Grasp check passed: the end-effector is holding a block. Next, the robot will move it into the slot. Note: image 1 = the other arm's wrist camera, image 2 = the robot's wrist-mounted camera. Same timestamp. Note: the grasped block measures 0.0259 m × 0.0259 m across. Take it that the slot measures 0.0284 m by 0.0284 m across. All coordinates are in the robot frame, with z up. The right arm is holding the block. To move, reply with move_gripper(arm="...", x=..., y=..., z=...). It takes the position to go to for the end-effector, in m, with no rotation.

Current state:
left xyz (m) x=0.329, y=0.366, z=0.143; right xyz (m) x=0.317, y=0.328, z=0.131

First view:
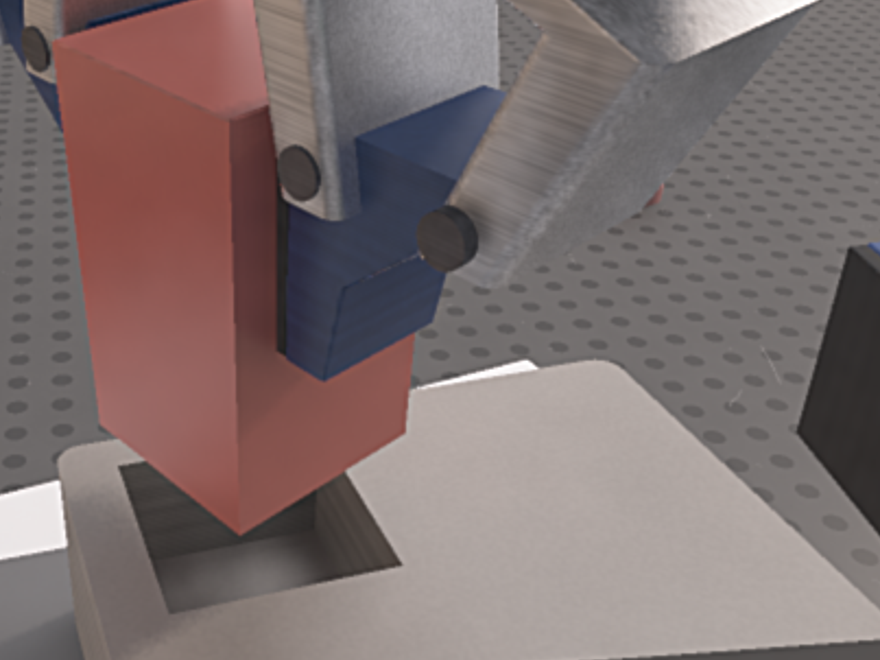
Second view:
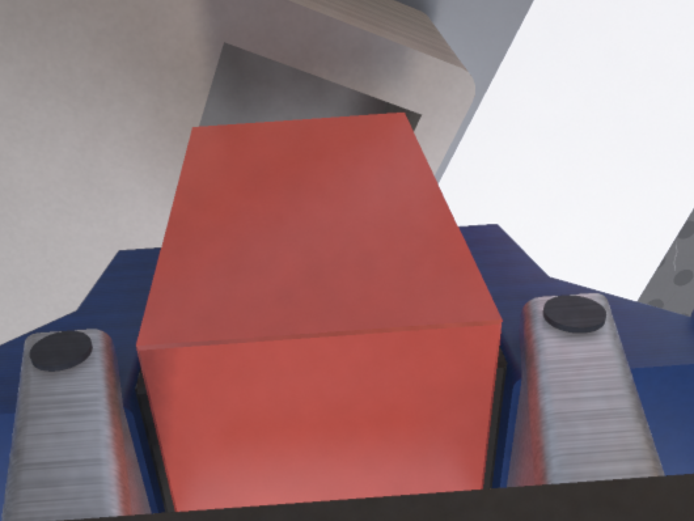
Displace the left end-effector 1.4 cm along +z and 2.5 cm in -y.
move_gripper(arm="left", x=0.329, y=0.341, z=0.157)
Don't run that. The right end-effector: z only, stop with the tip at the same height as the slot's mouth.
move_gripper(arm="right", x=0.317, y=0.328, z=0.119)
